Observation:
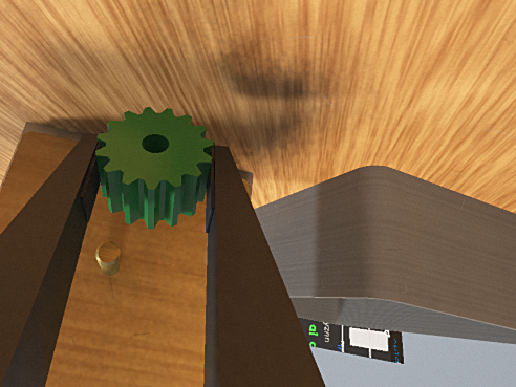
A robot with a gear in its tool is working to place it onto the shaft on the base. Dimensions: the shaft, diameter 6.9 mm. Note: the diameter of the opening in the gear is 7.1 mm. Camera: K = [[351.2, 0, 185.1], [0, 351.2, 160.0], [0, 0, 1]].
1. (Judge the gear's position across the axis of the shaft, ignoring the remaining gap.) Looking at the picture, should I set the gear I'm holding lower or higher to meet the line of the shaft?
lower
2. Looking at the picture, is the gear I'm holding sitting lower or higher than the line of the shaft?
higher
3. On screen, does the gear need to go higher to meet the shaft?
No
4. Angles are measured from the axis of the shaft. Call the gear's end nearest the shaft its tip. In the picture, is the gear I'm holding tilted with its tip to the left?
No
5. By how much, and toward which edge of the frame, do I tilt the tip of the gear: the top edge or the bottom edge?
21° toward the top edge
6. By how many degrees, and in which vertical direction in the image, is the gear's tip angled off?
21° down
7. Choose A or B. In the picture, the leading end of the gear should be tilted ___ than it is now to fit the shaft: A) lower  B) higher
B
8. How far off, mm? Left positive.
-12.0 mm
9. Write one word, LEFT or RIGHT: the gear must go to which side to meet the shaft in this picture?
LEFT
